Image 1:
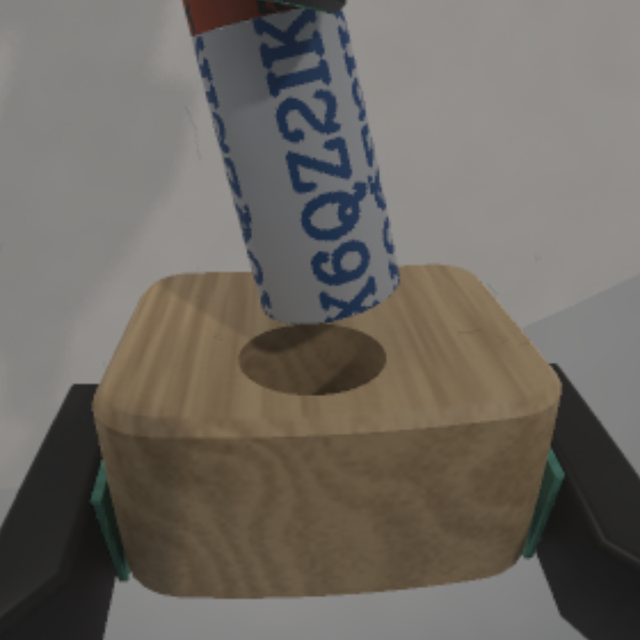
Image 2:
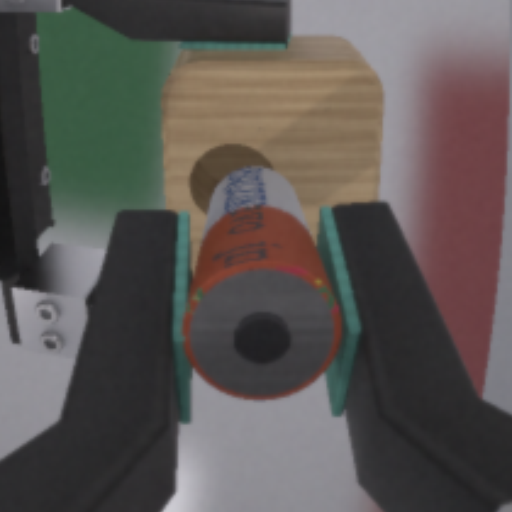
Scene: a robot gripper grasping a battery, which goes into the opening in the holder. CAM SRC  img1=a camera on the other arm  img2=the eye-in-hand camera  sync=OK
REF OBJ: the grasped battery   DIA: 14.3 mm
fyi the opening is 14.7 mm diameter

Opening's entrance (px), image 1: (312, 356)
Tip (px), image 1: (331, 293)
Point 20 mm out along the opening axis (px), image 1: (309, 157)
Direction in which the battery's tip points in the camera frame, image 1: [0.23, 0.95, 0.21]
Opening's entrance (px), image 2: (232, 184)
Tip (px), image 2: (254, 209)
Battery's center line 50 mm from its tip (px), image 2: (262, 335)
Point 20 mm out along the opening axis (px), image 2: (229, 239)
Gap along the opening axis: 5.2 mm
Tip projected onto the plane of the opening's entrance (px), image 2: (254, 196)
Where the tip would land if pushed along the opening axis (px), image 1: (331, 338)
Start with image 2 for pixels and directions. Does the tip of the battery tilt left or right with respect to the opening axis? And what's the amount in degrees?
0°
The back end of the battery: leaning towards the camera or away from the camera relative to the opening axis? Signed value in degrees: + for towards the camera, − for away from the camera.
12
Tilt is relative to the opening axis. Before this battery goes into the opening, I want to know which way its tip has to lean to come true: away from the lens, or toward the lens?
Toward the lens
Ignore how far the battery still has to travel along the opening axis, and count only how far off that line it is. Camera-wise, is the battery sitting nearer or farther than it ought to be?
farther
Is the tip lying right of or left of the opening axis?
Right
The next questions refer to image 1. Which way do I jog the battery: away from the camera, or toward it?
toward
